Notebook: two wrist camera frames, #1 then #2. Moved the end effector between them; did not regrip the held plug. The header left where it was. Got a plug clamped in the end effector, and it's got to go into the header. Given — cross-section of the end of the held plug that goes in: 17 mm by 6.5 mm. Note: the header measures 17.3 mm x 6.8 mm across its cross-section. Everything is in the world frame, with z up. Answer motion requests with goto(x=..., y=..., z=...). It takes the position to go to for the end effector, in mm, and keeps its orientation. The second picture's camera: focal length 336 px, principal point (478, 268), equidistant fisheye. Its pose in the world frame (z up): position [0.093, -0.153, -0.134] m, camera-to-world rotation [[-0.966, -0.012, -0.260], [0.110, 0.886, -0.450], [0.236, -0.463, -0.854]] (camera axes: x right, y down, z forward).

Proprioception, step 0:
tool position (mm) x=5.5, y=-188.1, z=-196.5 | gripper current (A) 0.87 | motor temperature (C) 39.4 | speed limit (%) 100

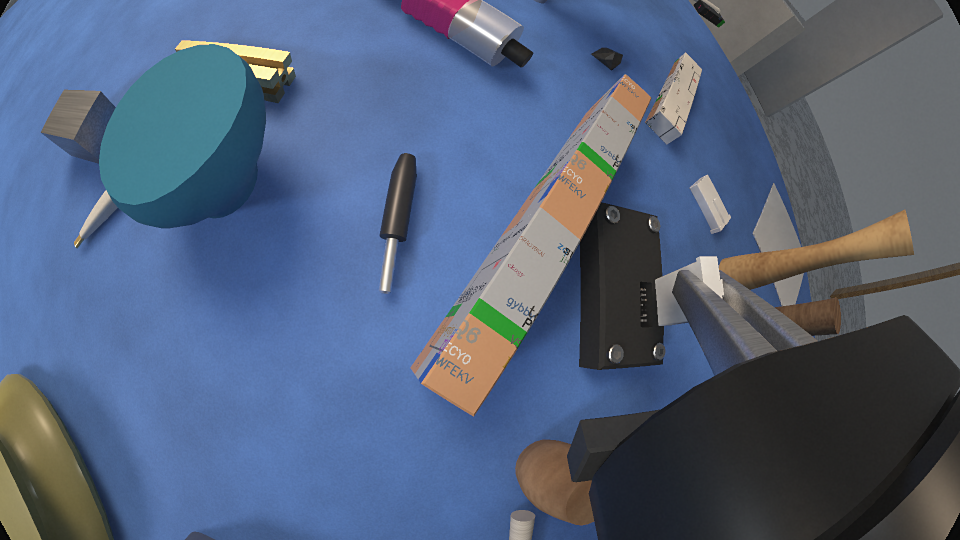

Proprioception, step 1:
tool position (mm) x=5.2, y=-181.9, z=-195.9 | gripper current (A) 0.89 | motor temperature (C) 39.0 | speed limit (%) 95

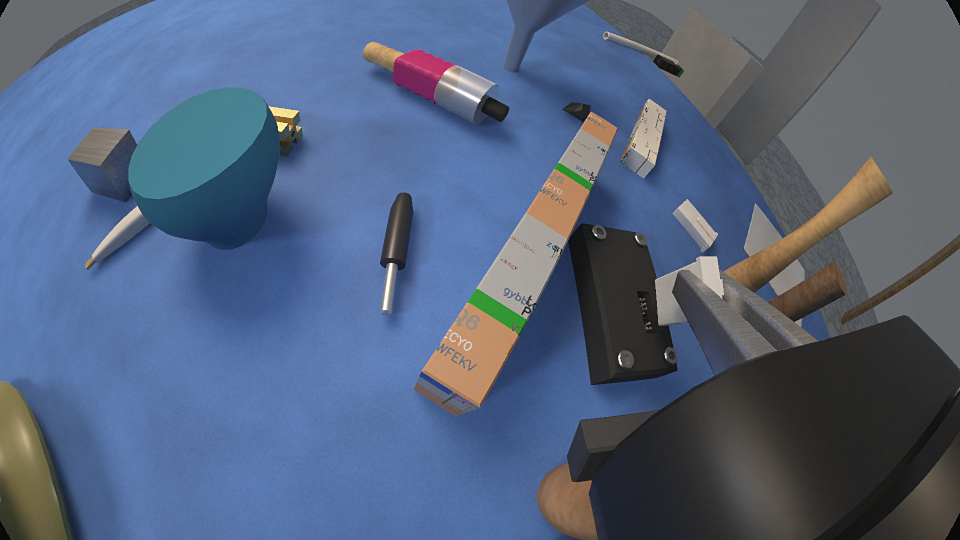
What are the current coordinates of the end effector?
x=5.2, y=-181.9, z=-195.9
